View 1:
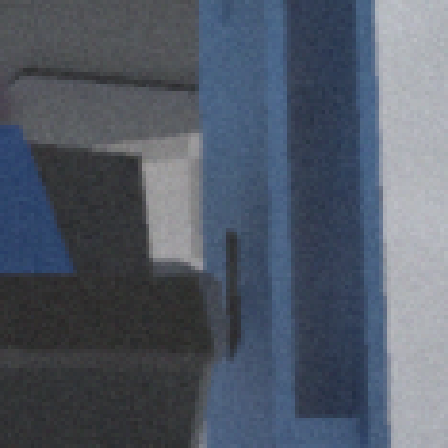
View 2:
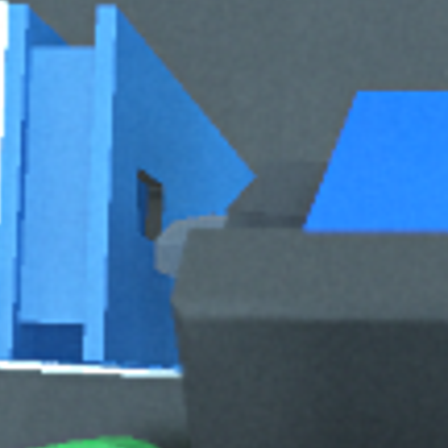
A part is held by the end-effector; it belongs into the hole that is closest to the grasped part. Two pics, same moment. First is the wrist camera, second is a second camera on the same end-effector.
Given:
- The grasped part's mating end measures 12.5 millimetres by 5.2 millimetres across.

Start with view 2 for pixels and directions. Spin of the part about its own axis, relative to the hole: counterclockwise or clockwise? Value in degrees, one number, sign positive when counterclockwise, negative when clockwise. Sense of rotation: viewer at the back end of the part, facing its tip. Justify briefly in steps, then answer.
Across its tip, its midline runs from (163, 262) to (165, 229)
Matched to the hole, that would run from (162, 263) to (167, 229)
So it's rolled about 20° counterclockwise
So: 20

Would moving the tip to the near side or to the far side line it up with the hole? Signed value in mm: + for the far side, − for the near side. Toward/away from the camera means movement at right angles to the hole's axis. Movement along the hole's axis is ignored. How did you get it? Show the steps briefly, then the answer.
View 2: tip at (164, 246), hole at (150, 208)
View 1: tip at (219, 316), hole at (233, 292)
Let g be the gap along the axis, d the offset away from view 2's camera, and s the offset downward in view 2
s ≈ 4.0 mm
In view 2 it looks 1.5 mm out along the axis: 0.98 g + 0.2 d = 1.5
In view 1 it looks 2.4 mm across the axis (down is positive): -0.96 d - 0.27 s = 2.4
Solving: g = 2.3 mm, d = -3.6 mm
So: 3.6

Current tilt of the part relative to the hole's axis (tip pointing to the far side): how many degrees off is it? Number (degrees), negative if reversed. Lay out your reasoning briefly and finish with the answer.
If it were straight, the part would be seen about 79° from end-on
It's seen about 78° from end-on
Its back end leans 79 - 78 = 1° to the near side, so its tip points to the far side
So: 1

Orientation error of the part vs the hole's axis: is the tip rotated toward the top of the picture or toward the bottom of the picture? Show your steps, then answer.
Tip at (164, 246)
10 mm back along its center line: (260, 257)
If it were straight, that would be at (261, 247)
The difference has a component of 9.4 px toward the bottom of the picture
At about 9.67 px/mm, that's 9.4 / 9.67 = 1.0 mm
Its back end leans asin(1.0 / 10) = 6° that way, so its tip points toward the top of the picture
So: Up
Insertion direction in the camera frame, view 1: [1.00, 0.01, 0.00]
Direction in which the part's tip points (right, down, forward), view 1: [0.99, 0.03, 0.10]
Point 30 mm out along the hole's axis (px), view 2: (433, 211)
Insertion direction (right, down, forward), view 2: [-1.00, -0.01, 0.00]
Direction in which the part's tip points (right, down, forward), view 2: [-0.99, -0.11, 0.01]
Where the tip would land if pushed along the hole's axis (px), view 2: (143, 246)
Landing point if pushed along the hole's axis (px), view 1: (242, 316)
